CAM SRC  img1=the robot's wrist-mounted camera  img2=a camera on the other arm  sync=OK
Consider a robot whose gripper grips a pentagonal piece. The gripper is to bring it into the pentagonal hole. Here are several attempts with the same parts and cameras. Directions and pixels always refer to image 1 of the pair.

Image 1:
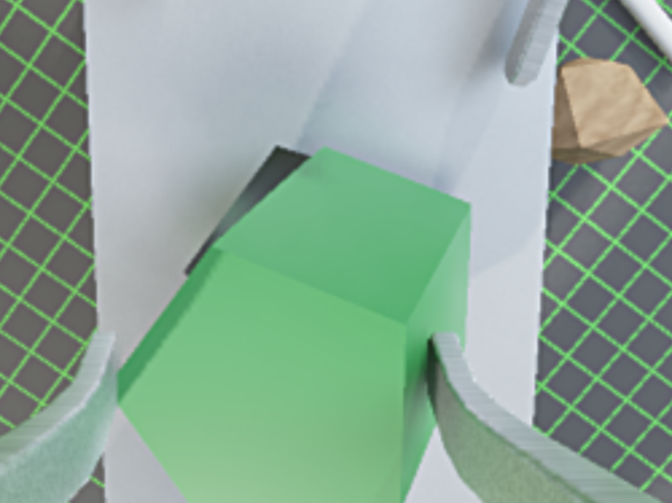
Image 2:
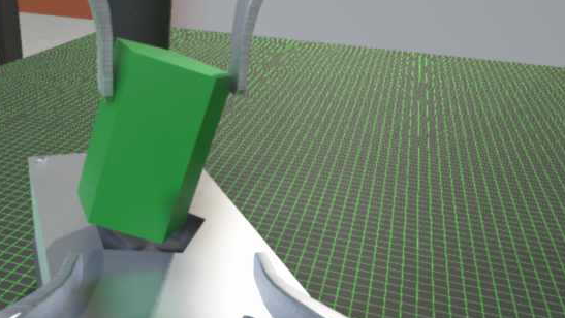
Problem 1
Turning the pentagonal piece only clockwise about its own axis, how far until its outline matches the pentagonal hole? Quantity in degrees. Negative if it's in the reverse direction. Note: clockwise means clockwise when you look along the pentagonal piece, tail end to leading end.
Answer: 0
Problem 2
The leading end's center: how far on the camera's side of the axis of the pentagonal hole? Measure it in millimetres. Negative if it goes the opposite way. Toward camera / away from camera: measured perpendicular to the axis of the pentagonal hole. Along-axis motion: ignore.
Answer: +0.6
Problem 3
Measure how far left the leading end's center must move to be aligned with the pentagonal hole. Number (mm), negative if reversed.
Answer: +6.8
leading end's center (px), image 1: (362, 271)

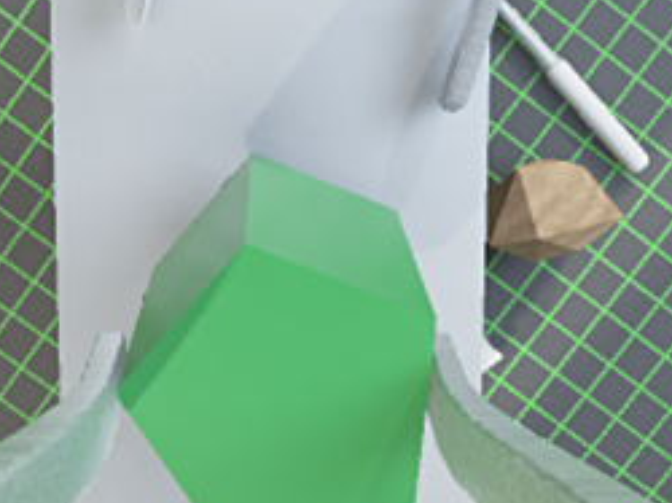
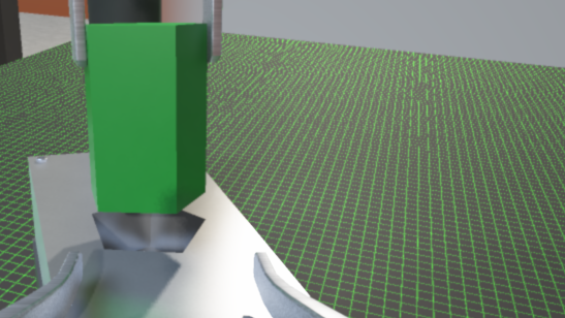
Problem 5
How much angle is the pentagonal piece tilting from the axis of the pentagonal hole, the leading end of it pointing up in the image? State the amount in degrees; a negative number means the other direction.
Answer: +9
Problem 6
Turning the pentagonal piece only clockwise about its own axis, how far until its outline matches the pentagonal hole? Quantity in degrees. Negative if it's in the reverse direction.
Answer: -4
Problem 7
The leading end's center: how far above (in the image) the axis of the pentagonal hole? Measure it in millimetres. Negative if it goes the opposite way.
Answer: +5.6
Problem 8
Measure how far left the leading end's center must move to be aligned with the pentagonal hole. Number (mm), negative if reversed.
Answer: +2.3
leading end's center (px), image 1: (283, 276)

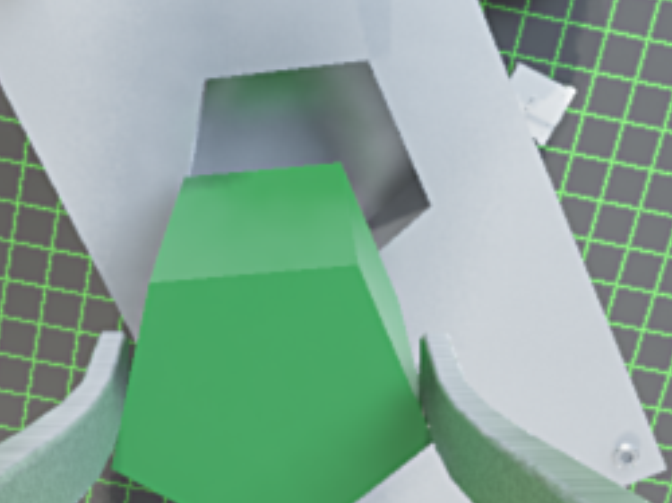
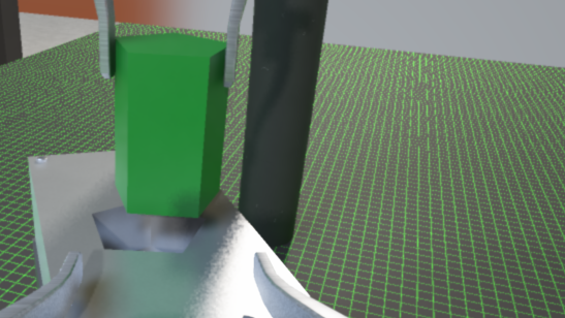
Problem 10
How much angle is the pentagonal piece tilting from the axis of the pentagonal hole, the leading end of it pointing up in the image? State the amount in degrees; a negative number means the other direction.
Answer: +1
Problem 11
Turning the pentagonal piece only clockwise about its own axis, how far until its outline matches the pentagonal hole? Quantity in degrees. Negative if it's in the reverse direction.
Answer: -1
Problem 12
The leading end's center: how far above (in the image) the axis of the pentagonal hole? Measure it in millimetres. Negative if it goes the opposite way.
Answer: -13.4
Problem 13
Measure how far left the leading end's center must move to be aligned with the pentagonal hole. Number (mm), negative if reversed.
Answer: -4.1
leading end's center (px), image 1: (272, 272)
